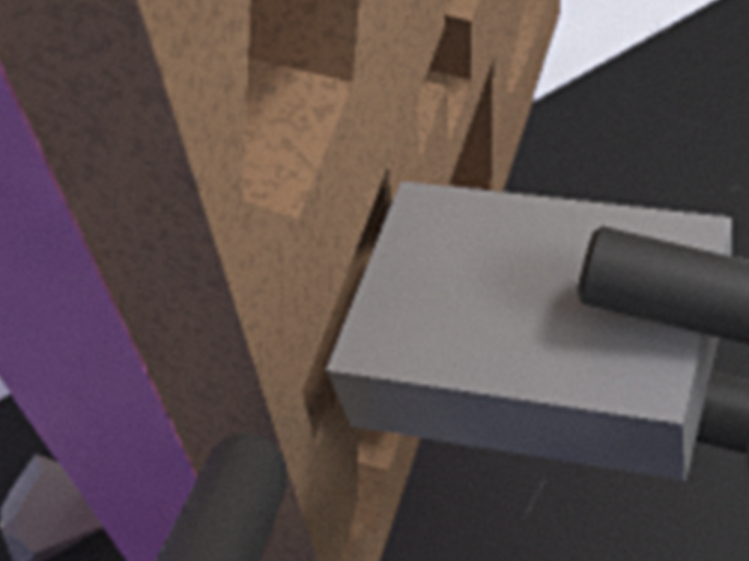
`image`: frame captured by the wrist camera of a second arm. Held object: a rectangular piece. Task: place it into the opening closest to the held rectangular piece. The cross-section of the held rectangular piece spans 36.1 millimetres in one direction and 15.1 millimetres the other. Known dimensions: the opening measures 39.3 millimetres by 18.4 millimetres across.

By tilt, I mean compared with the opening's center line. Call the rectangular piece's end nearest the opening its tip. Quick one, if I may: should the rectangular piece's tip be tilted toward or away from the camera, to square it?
Toward
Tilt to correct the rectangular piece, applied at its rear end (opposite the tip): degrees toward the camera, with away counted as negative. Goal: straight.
-9°
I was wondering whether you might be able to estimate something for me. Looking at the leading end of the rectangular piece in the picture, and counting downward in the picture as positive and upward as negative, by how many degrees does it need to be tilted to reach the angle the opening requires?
-6°
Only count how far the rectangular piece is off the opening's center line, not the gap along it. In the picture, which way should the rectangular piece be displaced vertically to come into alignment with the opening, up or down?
Down
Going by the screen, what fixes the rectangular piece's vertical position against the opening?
Bring it lower
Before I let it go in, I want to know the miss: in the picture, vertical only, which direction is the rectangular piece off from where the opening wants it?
Up
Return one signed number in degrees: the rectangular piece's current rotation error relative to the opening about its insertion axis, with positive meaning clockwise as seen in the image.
4
